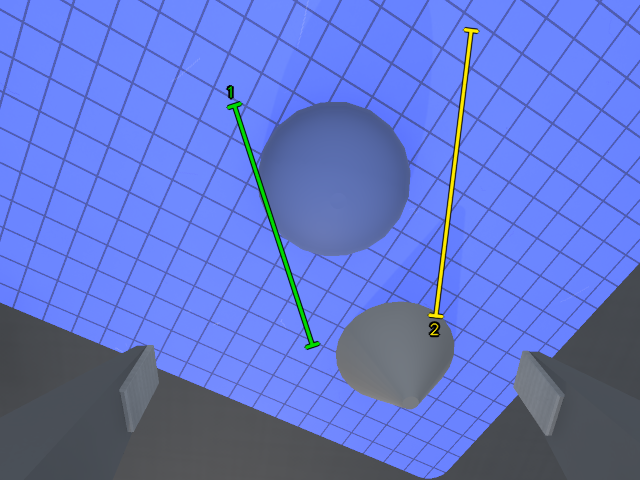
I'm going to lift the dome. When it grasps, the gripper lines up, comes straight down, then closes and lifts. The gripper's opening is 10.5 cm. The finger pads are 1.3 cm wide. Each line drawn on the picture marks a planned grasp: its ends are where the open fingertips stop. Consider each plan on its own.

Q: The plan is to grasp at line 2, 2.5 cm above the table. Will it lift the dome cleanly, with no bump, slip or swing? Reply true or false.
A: false

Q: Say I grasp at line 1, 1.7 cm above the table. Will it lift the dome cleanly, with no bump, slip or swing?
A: No.
